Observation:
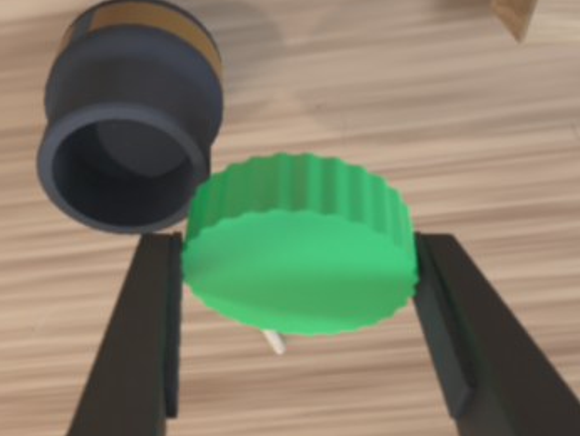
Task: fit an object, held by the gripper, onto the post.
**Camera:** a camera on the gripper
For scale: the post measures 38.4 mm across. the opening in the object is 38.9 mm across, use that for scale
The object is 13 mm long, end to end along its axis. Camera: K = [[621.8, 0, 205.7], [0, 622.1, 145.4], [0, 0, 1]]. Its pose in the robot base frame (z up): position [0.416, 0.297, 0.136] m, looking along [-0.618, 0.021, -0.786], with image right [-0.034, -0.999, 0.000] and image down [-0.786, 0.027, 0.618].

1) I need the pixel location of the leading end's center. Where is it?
[297, 225]

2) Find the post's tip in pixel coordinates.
[123, 176]

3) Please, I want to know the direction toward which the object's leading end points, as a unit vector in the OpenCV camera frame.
[0.13, -0.73, 0.67]

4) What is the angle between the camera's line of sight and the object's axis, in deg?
54°

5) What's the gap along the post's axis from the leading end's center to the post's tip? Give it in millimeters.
13.6 mm

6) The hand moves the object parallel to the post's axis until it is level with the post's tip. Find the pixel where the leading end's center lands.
[289, 180]

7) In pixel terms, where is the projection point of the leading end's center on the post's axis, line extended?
[116, 221]

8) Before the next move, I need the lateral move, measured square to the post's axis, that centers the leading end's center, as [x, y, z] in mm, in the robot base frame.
[2.5, 36.6, 0.0]

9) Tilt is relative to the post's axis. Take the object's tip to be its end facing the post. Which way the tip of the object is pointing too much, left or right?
It points too much to the right.

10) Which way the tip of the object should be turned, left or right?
It should be turned to the left.

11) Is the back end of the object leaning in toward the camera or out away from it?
away

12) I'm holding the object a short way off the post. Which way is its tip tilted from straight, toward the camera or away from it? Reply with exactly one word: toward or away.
toward

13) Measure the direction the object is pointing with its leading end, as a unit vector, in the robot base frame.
[0.16, -0.14, -0.98]

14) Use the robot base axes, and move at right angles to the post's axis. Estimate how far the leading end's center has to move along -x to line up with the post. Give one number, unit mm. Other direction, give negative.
-2.5

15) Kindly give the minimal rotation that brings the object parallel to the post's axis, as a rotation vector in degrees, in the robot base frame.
[8, 9, 0]

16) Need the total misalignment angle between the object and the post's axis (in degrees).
12°
